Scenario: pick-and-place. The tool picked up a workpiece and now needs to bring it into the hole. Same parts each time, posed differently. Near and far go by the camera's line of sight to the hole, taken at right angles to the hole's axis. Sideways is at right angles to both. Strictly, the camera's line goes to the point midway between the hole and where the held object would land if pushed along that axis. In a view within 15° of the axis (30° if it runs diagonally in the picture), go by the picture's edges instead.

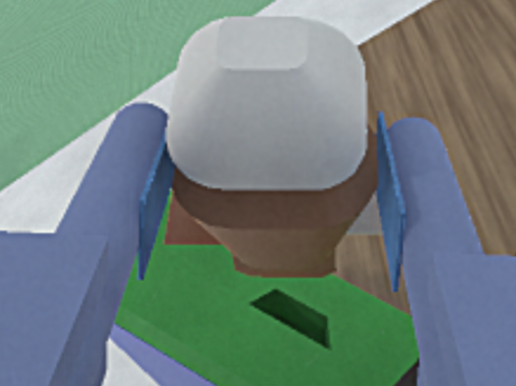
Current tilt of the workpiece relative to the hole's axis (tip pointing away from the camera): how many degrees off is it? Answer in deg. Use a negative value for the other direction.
-2
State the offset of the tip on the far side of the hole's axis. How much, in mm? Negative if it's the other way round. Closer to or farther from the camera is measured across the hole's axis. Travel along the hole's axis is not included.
+0.9
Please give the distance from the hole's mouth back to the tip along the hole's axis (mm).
22.6 mm

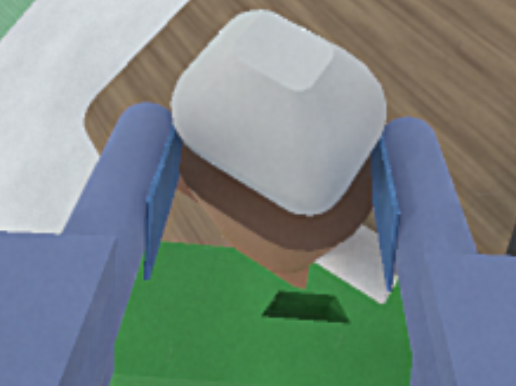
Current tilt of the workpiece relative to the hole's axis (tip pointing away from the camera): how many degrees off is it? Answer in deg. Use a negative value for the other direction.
-2
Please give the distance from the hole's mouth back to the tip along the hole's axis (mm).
27.3 mm

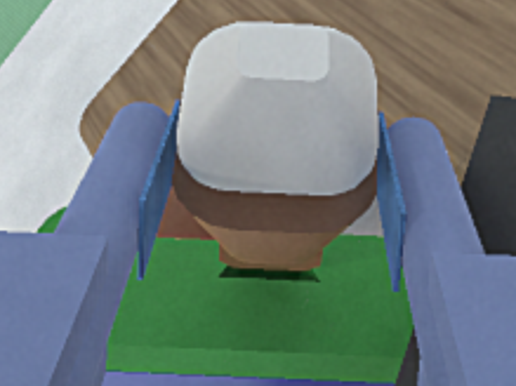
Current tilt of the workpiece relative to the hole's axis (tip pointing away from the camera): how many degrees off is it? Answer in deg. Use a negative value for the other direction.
0
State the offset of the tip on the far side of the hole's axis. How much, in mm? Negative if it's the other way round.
0.0
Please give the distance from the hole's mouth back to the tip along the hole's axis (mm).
2.8 mm

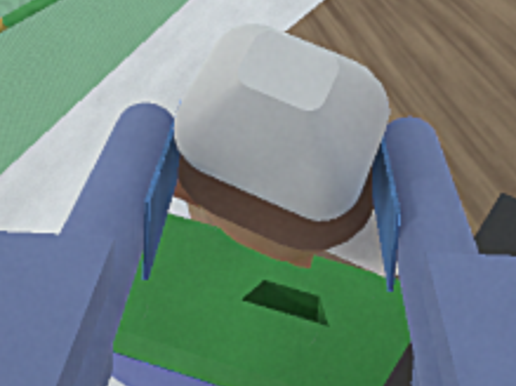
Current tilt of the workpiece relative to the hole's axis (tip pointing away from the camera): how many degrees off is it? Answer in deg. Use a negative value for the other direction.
+6
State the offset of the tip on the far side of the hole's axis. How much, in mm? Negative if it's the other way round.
+1.4
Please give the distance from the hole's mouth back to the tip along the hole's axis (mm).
25.8 mm

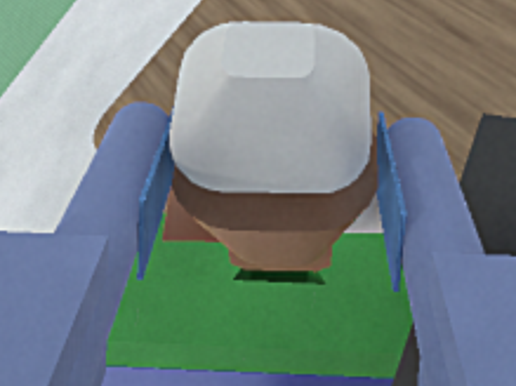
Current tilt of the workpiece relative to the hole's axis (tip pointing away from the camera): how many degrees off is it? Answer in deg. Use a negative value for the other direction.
0
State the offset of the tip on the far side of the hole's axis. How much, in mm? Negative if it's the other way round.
-5.7
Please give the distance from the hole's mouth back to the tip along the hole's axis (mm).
17.9 mm

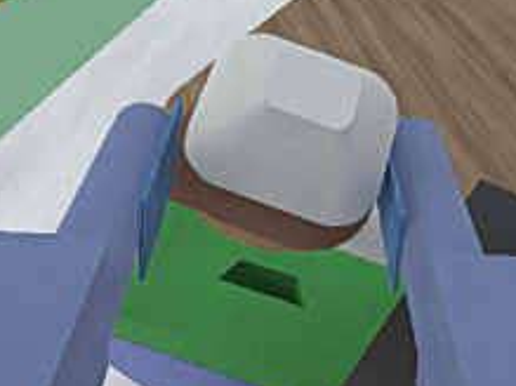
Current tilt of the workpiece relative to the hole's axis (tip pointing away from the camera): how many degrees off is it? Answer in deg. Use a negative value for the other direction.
+9
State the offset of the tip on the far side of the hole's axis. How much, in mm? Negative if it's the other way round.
+2.5
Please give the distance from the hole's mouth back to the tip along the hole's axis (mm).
21.5 mm

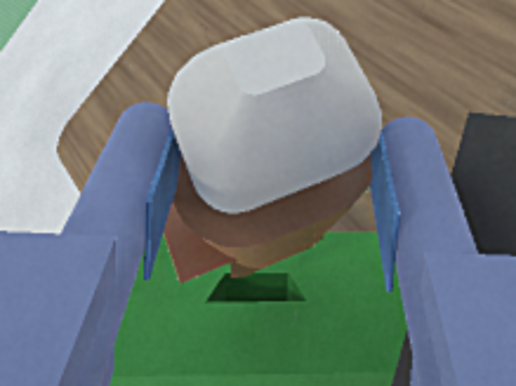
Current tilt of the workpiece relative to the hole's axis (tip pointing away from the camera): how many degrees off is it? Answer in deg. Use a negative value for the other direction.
+2
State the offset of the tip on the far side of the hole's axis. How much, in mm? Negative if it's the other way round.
+4.2
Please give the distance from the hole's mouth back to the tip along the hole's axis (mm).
7.2 mm

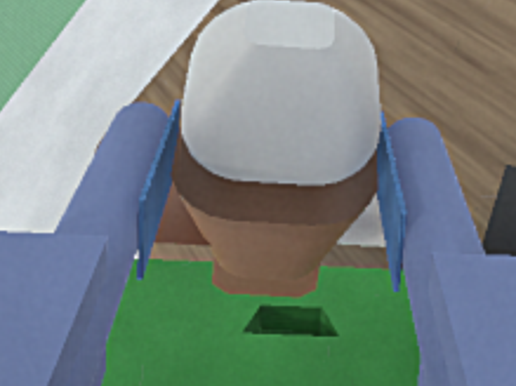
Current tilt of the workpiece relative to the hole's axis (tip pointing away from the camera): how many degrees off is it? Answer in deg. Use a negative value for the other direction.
-8
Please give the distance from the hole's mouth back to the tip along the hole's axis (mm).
17.9 mm
